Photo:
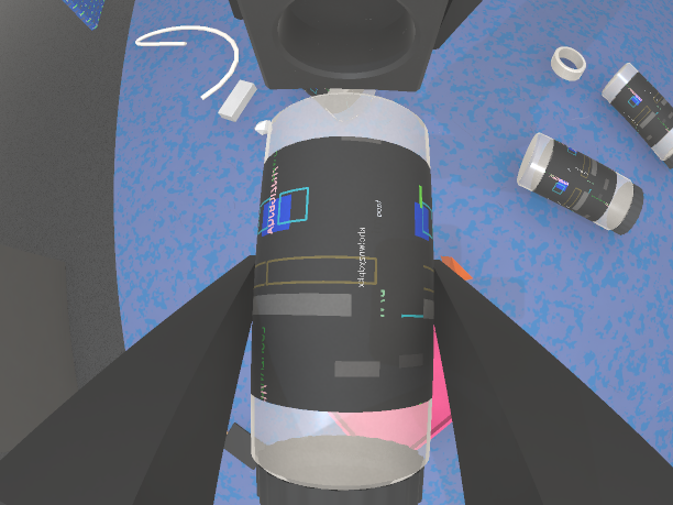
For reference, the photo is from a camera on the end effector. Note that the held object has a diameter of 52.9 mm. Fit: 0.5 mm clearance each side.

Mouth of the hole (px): [346, 38]
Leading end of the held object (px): [348, 134]
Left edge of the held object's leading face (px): [275, 134]
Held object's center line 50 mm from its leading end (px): [344, 285]
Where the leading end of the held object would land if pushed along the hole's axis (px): [350, 34]
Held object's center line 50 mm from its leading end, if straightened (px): [344, 286]
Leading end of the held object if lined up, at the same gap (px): [342, 138]
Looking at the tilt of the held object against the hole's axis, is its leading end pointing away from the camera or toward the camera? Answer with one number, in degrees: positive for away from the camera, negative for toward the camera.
+2
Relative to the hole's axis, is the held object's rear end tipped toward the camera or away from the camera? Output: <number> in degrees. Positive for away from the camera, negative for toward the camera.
-2
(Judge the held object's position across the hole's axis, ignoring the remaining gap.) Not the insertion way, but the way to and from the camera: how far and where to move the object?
2.7 mm farther from the camera
